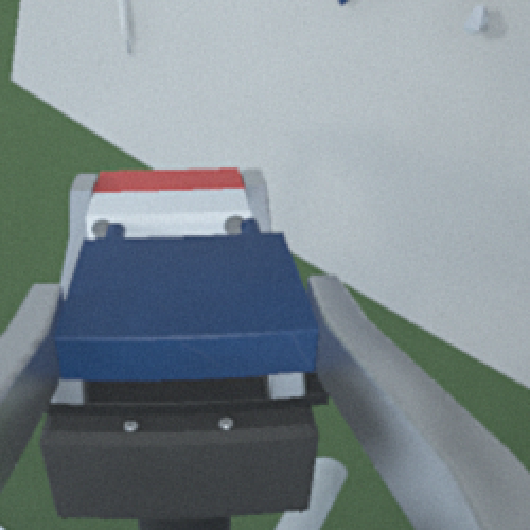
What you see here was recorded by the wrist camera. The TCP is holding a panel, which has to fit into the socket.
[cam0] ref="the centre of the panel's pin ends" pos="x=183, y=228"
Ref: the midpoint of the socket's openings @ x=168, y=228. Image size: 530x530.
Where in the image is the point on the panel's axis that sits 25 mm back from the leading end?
x=184, y=270

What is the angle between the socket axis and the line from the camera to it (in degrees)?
26

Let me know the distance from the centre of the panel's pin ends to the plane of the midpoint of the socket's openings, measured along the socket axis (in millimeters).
0.5

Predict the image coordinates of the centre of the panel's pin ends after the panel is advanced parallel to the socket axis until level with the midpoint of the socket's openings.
x=183, y=227

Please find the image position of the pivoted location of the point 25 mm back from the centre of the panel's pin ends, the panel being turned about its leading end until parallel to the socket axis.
x=184, y=271

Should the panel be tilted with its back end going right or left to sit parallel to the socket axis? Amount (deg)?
0 degrees
